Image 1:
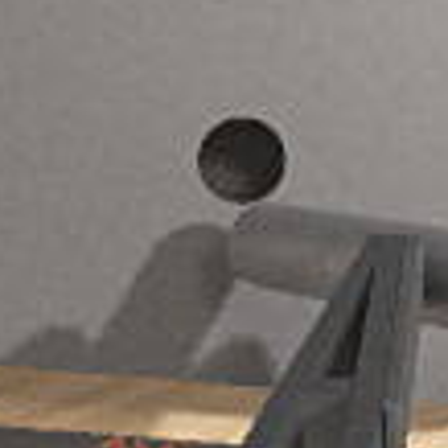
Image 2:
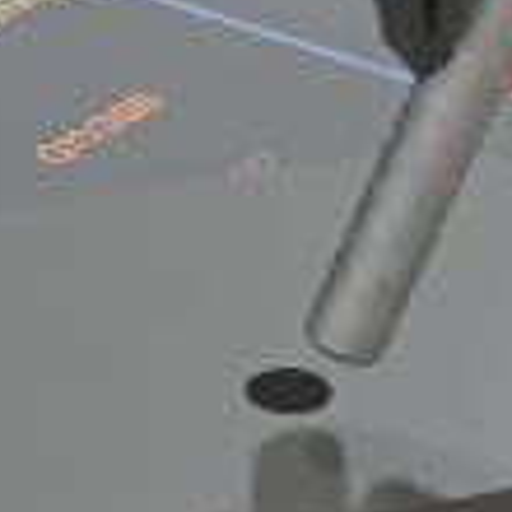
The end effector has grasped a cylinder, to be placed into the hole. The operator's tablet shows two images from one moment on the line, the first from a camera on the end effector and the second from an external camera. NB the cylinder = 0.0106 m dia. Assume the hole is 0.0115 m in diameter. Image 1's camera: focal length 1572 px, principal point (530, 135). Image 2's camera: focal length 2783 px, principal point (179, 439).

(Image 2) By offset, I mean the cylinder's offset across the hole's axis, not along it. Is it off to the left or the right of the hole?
right

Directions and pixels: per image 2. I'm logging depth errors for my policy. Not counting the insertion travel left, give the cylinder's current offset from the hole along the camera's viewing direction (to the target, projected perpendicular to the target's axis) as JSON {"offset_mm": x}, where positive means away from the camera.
{"offset_mm": -7.6}

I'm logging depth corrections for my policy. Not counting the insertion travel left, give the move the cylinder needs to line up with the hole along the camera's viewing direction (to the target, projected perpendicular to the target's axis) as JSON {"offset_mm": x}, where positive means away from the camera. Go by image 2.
{"offset_mm": 7.6}

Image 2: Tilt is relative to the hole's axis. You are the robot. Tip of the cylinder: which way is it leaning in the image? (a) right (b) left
b

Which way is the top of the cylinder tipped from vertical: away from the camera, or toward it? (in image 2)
away
